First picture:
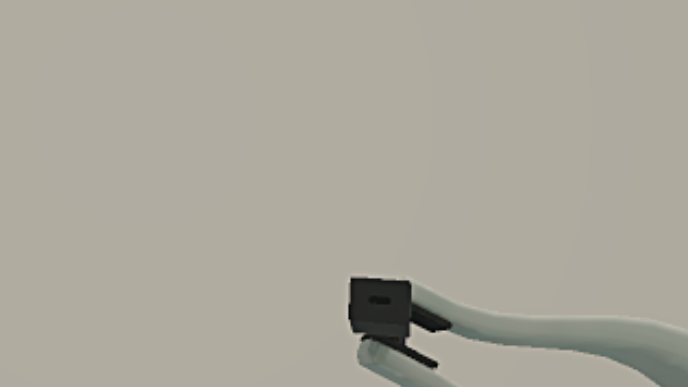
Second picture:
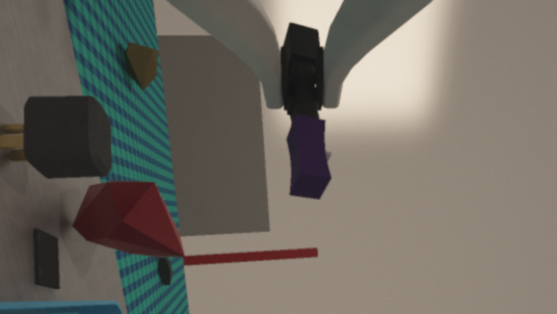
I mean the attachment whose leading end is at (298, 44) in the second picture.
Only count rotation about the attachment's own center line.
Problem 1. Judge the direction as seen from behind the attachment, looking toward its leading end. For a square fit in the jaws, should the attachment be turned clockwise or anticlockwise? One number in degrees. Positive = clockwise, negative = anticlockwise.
-18
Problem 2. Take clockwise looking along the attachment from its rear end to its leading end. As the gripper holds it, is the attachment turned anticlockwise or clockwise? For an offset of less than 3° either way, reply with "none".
clockwise
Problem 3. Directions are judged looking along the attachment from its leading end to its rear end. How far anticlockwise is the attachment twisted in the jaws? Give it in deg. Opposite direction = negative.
18
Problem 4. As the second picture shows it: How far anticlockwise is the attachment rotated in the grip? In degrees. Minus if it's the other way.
-18
